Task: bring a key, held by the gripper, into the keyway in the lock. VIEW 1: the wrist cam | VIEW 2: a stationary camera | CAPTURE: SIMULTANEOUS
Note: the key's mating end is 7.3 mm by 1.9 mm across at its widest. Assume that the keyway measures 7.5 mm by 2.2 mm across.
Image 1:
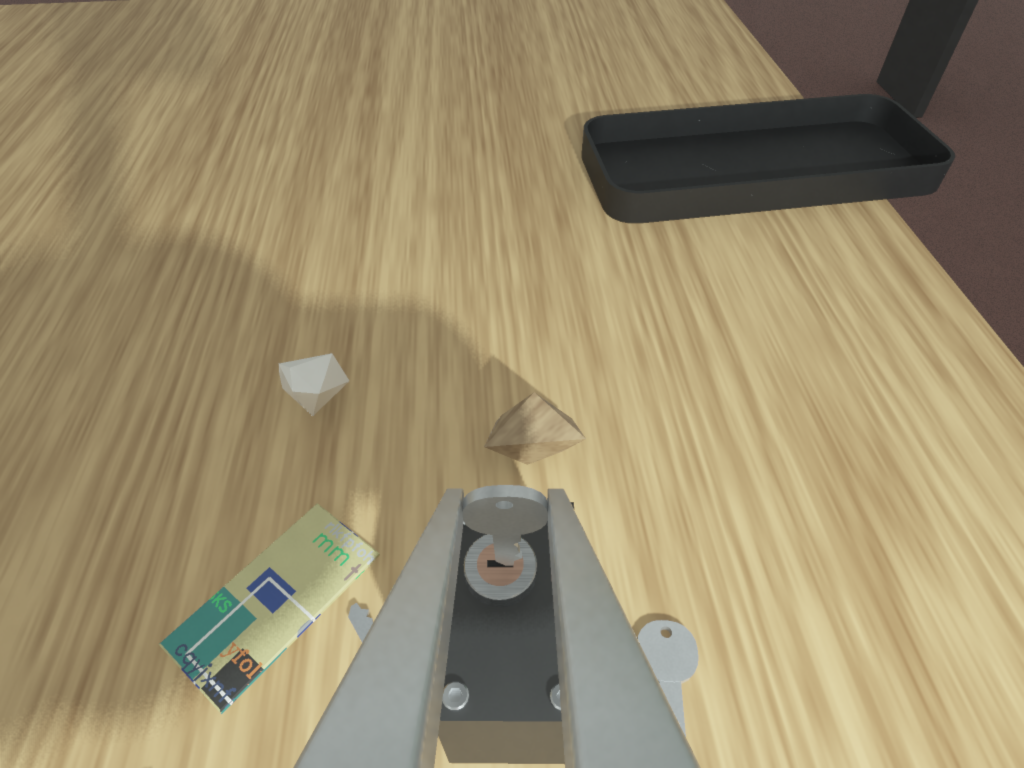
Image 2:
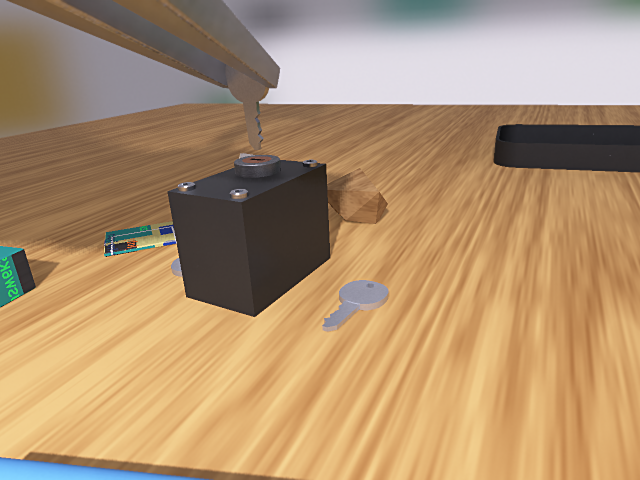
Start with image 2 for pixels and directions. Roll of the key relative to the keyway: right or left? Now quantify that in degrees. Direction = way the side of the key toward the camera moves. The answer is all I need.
1 degree right
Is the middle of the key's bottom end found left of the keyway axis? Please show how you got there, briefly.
Lower end at (258, 149), keyway at (256, 159)
Gap along the axis ≈ 5.1 mm
Pushed straight in, it lands at (259, 161)
Its miss has a component of 2.0 px right
Scale that way ≈ 2.25 px/mm
Offset = 2.0 / 2.25 = 0.9 mm
Answer: no
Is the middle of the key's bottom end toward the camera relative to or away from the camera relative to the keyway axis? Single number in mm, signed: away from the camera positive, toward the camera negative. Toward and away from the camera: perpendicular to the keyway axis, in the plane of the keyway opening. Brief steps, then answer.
Image 2: lower end at (258, 149), keyway at (256, 159)
Image 1: lower end at (509, 561), keyway at (500, 563)
Let g be the gap along the axis, d the offset away from image 2's camera, and s the offset to the right in image 2
s ≈ 0.9 mm
In image 2 it looks 4.4 mm out along the axis: 0.98 g + 0.21 d = 4.4
In image 1 it looks 0.3 mm out along the axis: 0.44 g + 0.75 d + 0.5 s = 0.3
Solving: g = 5.2 mm, d = -3.2 mm
Answer: -3.2
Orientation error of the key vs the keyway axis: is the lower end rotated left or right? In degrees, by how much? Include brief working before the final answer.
Lower end at (258, 149)
30 mm back along its center line: (247, 78)
If it were straight, that would be at (250, 77)
The difference has a component of 3.6 px left
At about 2.43 px/mm, that's 3.6 / 2.43 = 1.5 mm
Its upper end leans asin(1.5 / 30) = 3° that way, so its lower end points right
Answer: 3 degrees right
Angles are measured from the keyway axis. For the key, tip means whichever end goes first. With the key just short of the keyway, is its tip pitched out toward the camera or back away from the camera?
Back away from the camera
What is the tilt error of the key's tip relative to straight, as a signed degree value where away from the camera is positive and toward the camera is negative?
+2°
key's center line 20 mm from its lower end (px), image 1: (506, 530)
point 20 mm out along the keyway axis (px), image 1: (498, 529)
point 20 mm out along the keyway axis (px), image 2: (252, 114)
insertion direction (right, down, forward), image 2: [0.05, 0.92, 0.38]
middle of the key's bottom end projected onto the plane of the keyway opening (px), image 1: (509, 570)
